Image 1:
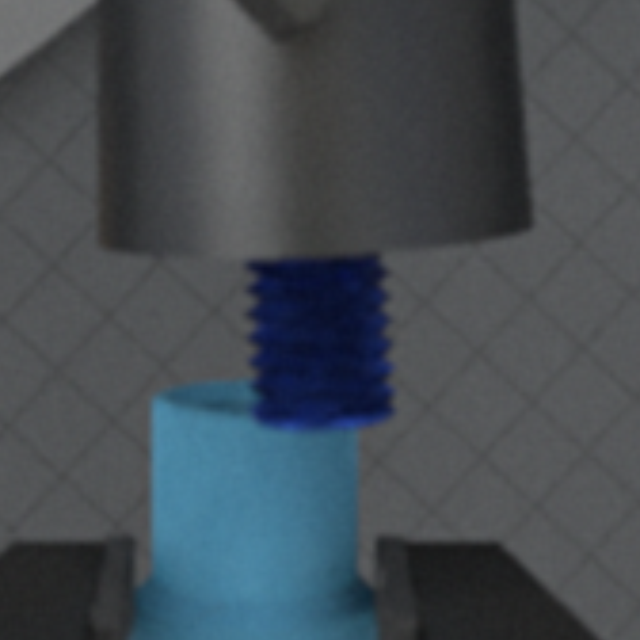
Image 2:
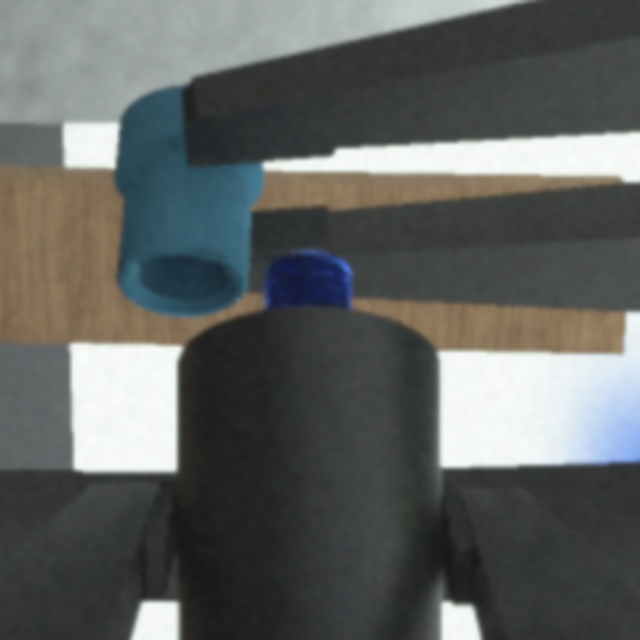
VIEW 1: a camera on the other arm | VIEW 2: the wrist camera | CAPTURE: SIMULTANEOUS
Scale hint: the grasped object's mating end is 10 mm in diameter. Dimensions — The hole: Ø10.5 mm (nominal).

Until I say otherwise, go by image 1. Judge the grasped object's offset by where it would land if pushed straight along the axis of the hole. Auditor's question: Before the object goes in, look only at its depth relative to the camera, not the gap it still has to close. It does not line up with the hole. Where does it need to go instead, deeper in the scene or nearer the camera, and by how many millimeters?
Deeper in the scene, 14 mm

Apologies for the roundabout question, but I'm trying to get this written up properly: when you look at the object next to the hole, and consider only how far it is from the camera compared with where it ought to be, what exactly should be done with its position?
Move it farther from the camera

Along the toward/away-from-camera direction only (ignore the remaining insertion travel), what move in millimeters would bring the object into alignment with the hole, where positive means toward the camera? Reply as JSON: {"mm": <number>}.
{"mm": -14}

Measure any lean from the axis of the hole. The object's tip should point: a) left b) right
a

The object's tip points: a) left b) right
b

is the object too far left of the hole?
no

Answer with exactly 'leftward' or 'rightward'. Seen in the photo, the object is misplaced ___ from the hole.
rightward
